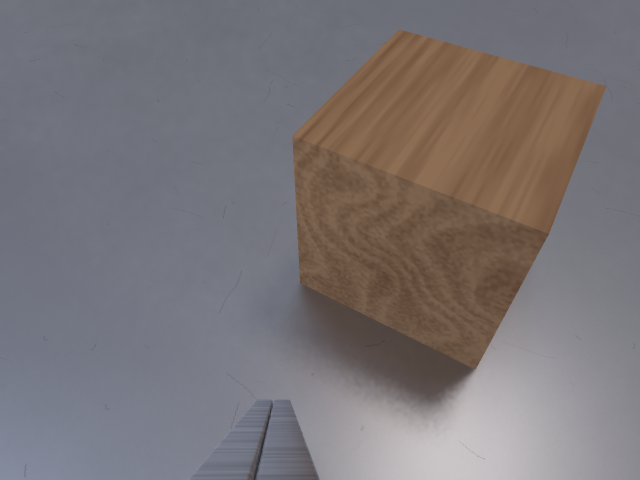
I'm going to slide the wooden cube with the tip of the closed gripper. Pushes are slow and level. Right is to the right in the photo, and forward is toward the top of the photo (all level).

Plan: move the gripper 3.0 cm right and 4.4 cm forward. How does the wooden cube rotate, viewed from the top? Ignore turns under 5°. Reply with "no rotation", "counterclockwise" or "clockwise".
no rotation

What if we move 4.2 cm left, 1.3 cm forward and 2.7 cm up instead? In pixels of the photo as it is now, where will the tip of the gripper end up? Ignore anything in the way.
[56, 318]

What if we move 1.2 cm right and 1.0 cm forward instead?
[326, 389]
